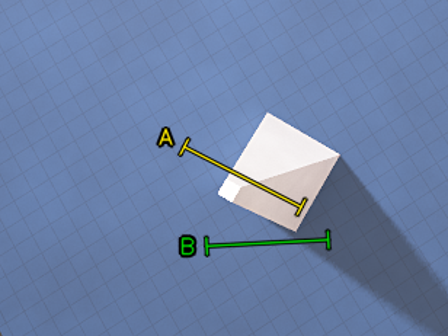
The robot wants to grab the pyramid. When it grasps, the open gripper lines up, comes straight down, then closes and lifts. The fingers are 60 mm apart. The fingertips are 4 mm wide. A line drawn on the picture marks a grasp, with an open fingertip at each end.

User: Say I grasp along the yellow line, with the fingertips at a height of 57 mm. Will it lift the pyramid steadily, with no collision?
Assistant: Yes
